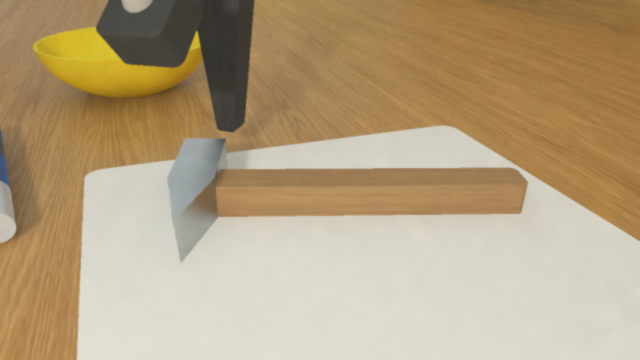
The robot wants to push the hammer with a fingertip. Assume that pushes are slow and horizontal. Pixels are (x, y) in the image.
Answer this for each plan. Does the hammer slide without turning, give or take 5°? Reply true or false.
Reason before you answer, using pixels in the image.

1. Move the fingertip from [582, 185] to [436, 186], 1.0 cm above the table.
Center of mass: [216, 185]
The line of the push goes through the center of mass.
That leaves almost no lever to turn it.
Answer: true
